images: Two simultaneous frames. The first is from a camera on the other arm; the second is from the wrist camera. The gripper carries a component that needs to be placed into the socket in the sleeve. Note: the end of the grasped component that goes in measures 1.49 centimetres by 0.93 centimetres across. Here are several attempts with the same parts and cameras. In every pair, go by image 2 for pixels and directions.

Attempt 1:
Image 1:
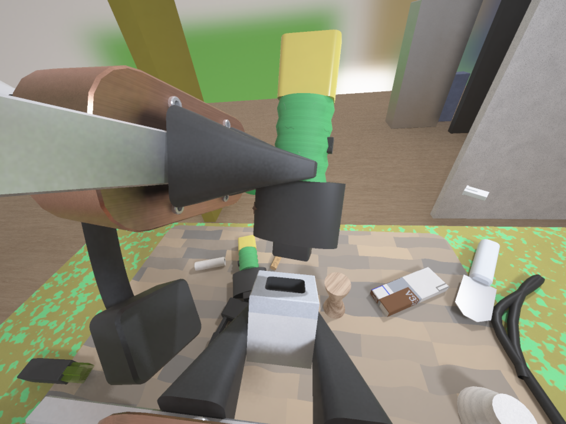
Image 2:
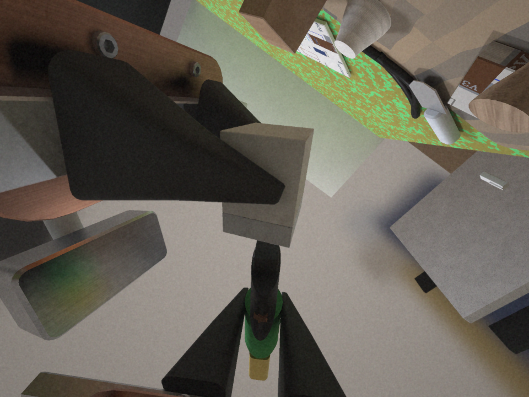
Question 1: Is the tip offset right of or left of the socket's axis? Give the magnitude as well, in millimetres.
1.1 mm right
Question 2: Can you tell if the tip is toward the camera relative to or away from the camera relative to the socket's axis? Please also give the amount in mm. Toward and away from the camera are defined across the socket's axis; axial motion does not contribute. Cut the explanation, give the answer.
1.4 mm away

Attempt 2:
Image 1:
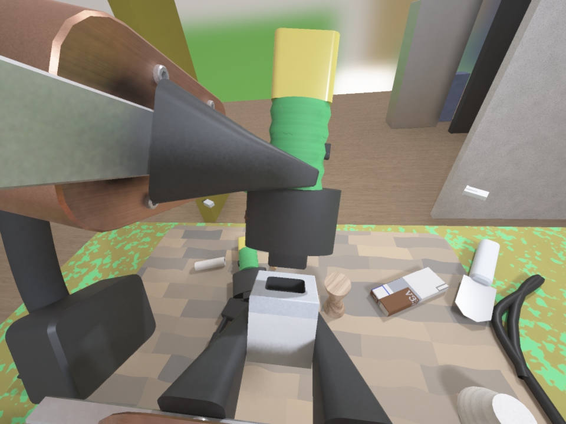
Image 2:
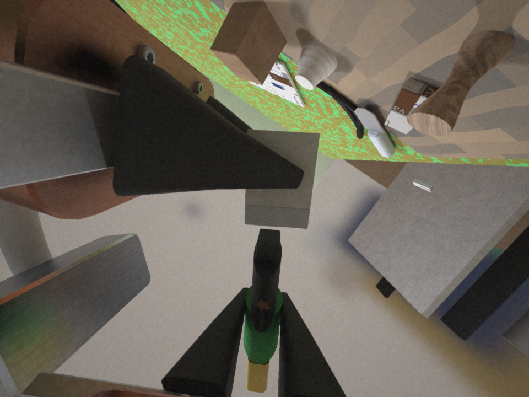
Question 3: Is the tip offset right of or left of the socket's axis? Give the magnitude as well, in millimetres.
2.2 mm left
